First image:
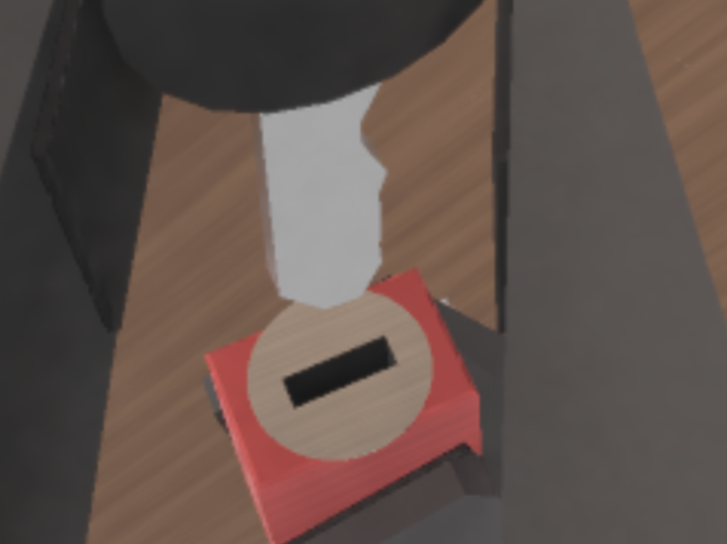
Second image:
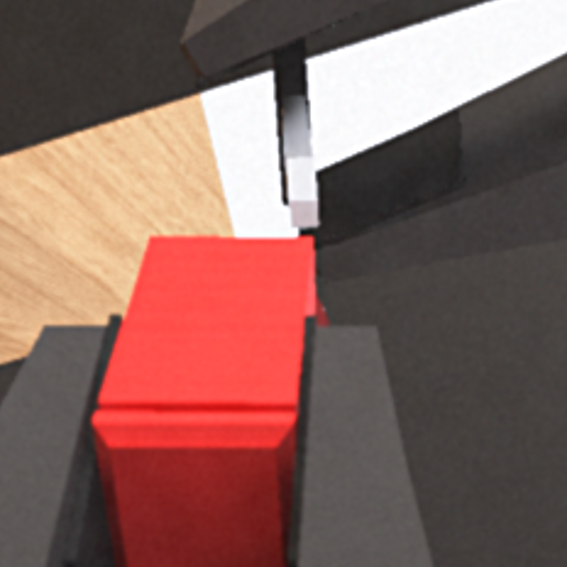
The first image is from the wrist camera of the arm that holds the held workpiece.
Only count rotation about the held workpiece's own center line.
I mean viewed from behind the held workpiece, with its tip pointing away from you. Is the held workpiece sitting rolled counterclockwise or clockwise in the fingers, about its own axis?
Counterclockwise
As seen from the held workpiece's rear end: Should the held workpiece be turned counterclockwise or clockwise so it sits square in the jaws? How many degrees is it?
25° clockwise
